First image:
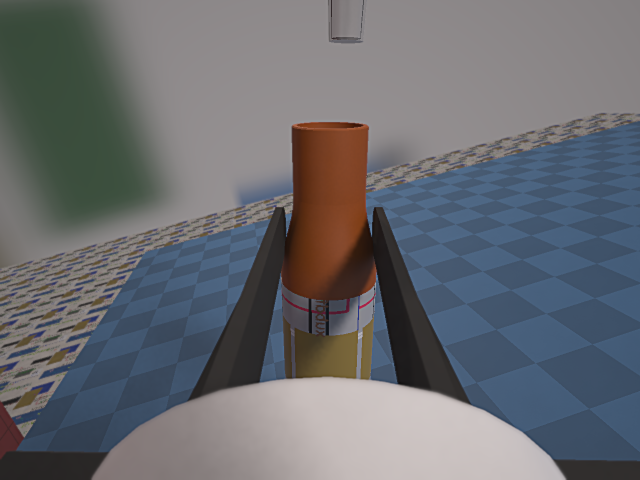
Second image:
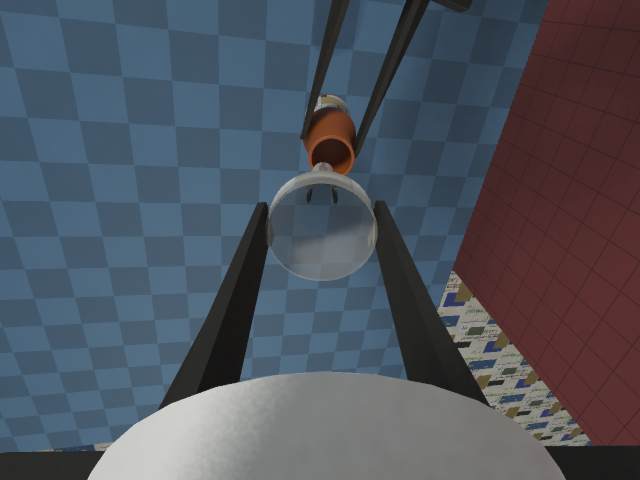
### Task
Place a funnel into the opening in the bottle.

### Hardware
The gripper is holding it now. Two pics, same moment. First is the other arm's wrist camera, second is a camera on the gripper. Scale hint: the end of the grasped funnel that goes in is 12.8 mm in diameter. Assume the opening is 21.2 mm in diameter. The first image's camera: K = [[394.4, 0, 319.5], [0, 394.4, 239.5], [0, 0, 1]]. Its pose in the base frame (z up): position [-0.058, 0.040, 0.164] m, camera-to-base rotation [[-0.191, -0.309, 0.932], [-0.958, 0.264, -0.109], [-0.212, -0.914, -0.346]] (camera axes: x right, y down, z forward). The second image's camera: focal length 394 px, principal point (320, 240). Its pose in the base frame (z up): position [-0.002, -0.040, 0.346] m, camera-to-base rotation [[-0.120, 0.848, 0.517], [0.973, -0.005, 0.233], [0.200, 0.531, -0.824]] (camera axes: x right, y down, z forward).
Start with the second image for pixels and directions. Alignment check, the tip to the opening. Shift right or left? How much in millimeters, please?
Right, 4.7 mm

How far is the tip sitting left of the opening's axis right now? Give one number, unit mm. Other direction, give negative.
4.7

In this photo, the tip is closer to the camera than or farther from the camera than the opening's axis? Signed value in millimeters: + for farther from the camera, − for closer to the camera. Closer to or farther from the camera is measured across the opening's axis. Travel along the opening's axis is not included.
-0.5
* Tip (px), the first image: (345, 41)
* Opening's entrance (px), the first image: (330, 125)
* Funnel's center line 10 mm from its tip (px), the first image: (347, 2)
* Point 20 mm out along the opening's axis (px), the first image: (330, 55)
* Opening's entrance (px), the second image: (331, 158)
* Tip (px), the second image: (322, 172)
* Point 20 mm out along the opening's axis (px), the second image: (332, 170)
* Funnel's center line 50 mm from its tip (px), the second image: (321, 217)
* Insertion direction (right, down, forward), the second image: [0.00, -0.47, 0.88]
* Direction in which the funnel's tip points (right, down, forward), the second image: [0.02, -0.47, 0.88]
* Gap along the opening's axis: 23.7 mm
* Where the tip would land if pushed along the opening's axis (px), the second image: (322, 158)
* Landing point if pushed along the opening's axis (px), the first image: (344, 124)
